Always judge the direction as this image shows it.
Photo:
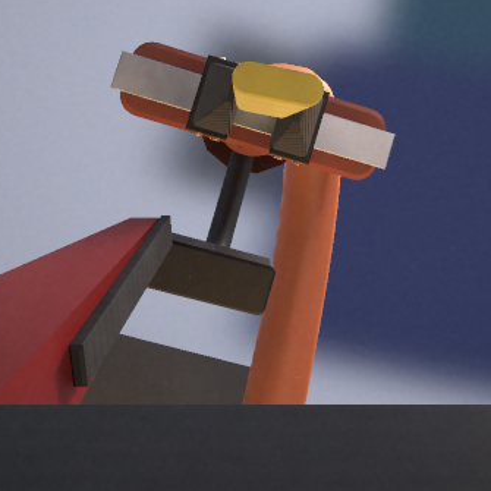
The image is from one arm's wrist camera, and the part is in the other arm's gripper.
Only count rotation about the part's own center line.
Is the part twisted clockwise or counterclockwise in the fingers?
counterclockwise
